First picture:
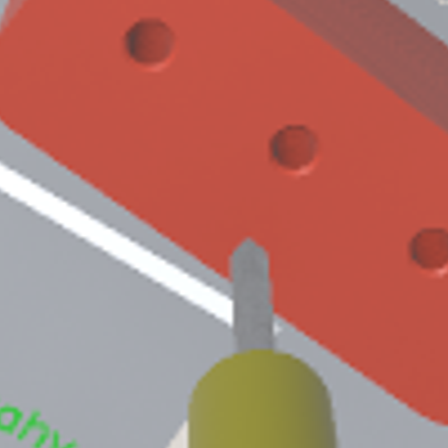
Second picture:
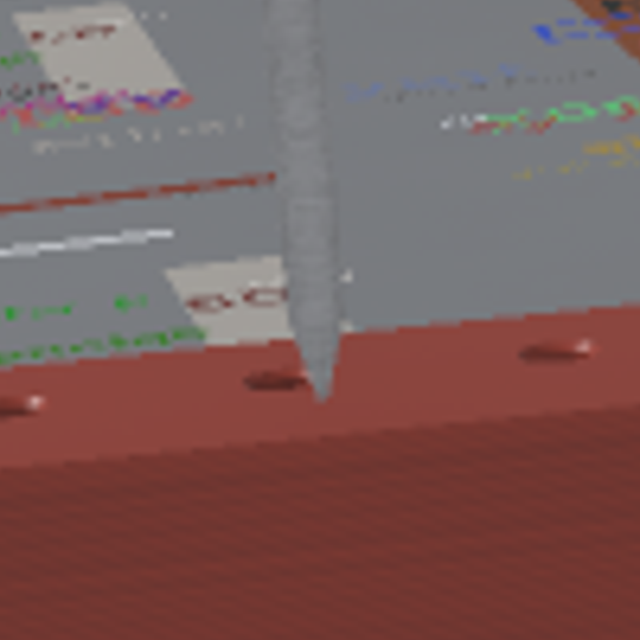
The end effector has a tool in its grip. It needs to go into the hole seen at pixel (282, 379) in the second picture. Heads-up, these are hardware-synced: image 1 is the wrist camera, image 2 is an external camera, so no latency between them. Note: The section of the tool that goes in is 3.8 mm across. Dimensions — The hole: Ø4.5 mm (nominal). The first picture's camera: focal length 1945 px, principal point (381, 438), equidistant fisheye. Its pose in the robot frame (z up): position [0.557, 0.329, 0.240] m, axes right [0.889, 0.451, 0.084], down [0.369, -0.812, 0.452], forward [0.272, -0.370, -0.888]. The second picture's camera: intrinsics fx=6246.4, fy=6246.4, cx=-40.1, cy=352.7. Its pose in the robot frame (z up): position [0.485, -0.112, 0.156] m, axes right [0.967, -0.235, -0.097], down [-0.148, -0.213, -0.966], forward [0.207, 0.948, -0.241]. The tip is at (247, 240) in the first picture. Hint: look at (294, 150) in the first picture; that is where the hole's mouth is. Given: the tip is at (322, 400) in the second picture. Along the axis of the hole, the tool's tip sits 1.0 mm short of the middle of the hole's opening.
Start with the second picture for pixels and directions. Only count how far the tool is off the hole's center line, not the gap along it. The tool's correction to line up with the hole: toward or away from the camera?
Away
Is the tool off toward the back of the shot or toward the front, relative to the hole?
Toward the front
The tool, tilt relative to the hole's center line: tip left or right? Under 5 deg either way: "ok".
ok
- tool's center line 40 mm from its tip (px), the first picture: (260, 413)
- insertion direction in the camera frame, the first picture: [-0.08, -0.45, 0.89]
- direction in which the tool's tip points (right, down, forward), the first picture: [-0.09, -0.45, 0.89]
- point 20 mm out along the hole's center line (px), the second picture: (257, 86)
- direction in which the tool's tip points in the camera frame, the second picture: [0.09, 0.97, 0.24]
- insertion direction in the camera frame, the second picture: [0.10, 0.97, 0.24]
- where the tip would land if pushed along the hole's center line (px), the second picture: (324, 415)
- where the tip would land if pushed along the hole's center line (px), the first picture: (247, 237)
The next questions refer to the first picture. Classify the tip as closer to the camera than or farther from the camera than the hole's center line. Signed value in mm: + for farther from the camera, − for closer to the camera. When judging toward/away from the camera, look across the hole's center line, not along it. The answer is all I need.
8.9
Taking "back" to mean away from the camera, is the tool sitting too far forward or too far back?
too far back
